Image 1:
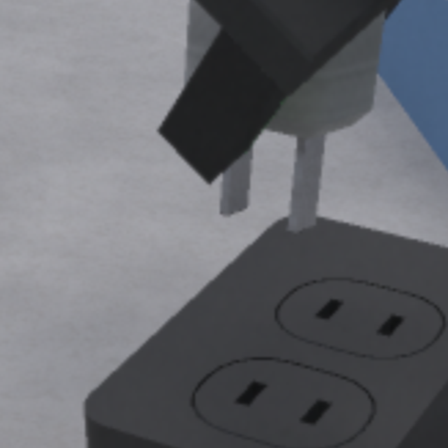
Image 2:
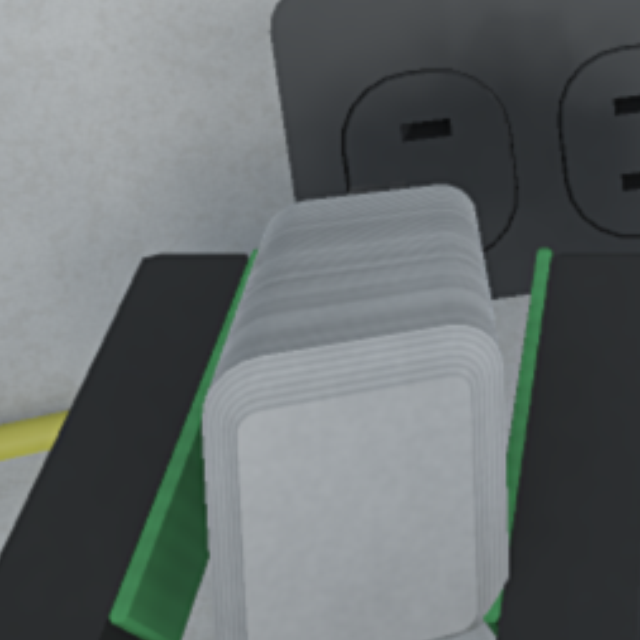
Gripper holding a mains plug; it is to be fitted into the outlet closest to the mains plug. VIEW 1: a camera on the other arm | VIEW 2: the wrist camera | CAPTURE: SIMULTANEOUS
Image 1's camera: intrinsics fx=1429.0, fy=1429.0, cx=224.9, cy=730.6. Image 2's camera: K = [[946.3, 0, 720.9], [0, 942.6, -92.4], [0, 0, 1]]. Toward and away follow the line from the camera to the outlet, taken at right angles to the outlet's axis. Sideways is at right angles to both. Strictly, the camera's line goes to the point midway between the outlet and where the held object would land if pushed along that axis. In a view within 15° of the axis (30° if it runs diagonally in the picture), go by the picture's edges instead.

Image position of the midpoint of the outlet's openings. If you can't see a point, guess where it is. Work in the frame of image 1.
[283, 402]
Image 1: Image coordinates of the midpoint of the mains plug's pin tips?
[267, 221]
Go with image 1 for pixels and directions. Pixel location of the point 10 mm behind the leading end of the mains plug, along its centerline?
[273, 156]
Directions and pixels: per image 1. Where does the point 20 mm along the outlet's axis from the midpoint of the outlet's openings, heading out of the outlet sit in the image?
[286, 298]
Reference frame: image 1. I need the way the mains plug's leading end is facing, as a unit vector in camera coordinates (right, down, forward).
[-0.08, 0.81, 0.58]
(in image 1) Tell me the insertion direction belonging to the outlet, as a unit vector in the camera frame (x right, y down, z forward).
[0.00, 0.70, 0.72]
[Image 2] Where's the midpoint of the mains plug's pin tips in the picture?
[380, 239]
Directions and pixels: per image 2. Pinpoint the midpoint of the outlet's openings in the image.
[430, 169]
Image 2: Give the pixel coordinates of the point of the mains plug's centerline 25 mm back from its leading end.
[374, 344]
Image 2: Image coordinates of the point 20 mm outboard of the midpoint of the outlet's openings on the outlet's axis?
[404, 225]
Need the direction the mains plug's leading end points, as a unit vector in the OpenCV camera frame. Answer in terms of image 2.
[-0.32, -0.08, 0.95]
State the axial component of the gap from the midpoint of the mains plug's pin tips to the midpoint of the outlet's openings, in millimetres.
32
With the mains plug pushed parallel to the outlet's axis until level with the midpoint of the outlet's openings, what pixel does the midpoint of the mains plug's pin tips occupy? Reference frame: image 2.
[428, 144]
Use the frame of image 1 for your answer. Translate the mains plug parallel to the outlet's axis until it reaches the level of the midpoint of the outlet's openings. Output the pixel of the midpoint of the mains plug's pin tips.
[263, 396]
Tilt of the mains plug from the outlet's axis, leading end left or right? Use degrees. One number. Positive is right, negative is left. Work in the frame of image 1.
-4
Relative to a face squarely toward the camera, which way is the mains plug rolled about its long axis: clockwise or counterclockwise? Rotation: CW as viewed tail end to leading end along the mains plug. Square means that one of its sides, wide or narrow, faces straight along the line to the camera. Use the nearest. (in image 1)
clockwise
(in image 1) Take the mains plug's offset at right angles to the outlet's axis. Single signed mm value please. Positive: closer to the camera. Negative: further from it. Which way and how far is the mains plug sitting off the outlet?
-2
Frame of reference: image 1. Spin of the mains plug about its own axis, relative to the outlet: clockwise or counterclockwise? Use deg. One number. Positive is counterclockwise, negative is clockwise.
-5
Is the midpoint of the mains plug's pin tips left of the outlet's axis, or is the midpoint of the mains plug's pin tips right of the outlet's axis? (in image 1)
left
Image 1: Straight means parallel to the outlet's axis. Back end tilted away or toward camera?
away
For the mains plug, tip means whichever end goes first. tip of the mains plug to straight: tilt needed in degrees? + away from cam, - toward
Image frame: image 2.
-7°
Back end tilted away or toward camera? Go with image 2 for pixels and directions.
toward
